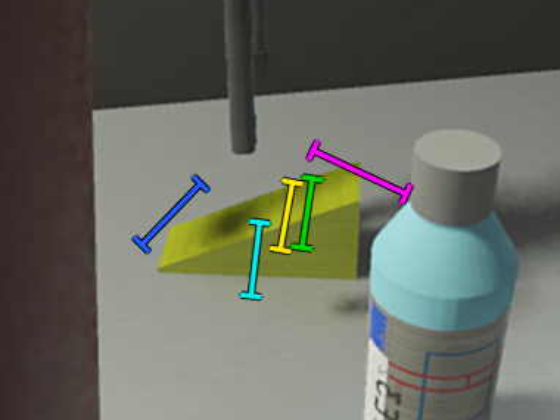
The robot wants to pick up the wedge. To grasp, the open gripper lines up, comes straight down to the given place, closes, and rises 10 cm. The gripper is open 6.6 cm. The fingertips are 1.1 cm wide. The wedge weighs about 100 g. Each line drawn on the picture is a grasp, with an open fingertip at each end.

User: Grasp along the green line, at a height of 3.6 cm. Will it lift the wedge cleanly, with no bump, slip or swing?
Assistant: Yes
